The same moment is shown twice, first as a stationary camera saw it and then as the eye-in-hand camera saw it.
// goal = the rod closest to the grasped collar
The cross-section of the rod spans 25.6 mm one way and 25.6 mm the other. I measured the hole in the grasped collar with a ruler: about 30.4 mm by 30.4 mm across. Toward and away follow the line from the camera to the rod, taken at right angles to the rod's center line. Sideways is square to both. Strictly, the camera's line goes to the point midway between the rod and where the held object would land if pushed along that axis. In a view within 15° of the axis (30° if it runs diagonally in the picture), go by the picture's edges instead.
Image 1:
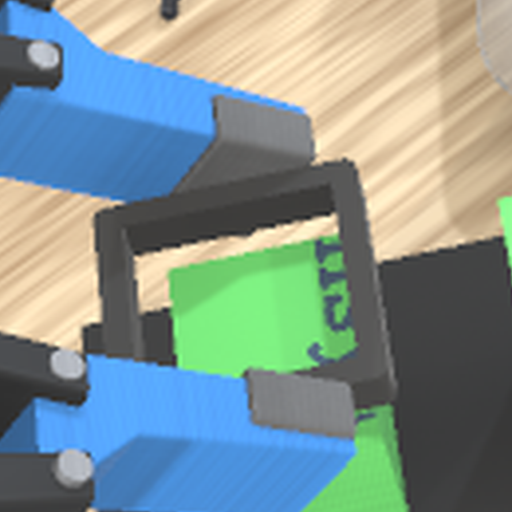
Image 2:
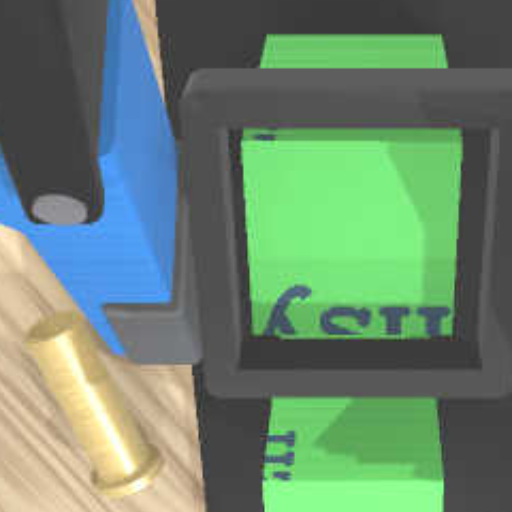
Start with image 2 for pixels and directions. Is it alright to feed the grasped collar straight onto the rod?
No. Shift the grasped collar 2 mm further from the camera. Then push it straight on.
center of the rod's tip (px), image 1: [264, 323]
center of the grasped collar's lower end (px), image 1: [248, 320]
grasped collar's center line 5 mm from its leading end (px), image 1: [241, 302]
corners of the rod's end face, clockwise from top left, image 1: [167, 269], [341, 232], [363, 378], [182, 418]
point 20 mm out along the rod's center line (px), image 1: [236, 248]
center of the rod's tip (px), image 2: [352, 243]
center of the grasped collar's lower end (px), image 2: [359, 228]
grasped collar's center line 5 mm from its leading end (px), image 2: [359, 246]
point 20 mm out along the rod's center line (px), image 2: [350, 322]
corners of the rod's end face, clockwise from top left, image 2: [241, 141], [462, 141], [451, 335], [253, 335]
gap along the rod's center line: 0 mm
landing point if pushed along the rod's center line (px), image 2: [359, 227]
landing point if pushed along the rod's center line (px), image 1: [248, 321]
